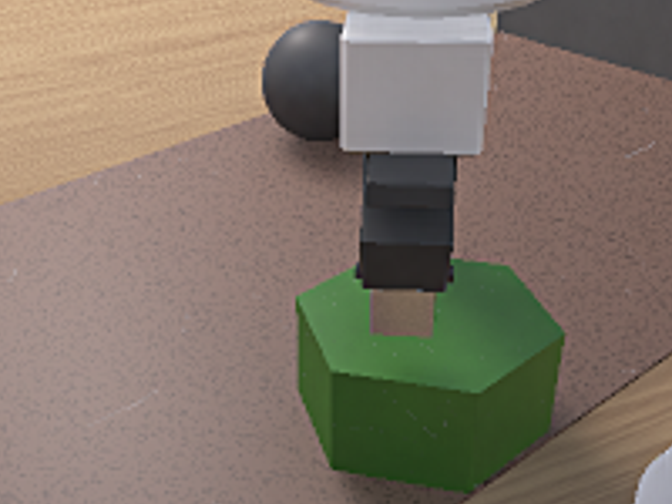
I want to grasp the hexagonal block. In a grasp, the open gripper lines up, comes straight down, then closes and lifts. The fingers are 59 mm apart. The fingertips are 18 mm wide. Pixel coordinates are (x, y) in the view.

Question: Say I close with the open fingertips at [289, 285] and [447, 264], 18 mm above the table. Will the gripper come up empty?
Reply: Yes.
